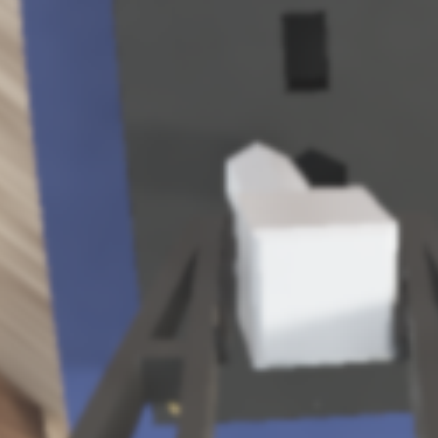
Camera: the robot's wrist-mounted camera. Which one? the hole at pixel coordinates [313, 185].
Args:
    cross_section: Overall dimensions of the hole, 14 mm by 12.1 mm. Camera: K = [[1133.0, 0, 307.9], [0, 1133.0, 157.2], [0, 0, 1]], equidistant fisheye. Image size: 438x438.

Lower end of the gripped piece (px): [258, 177]
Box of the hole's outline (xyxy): [278, 149, 347, 221]
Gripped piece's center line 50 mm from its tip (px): [302, 257]
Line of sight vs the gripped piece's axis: 13.9°
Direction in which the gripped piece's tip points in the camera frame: [-0.16, -0.19, 0.97]
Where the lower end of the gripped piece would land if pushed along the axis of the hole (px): [258, 171]

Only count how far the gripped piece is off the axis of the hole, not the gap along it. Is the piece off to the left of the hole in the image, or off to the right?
It's off to the left.

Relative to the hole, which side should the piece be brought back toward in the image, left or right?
Right

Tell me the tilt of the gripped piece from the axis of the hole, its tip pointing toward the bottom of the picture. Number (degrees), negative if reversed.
1.0

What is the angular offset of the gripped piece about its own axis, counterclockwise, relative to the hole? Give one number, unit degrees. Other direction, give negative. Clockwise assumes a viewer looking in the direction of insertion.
-2.7

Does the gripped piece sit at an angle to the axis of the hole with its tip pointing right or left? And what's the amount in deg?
Left, 8.4°

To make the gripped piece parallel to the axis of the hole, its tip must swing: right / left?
Right

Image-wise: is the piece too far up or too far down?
Too far up

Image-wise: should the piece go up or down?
Down
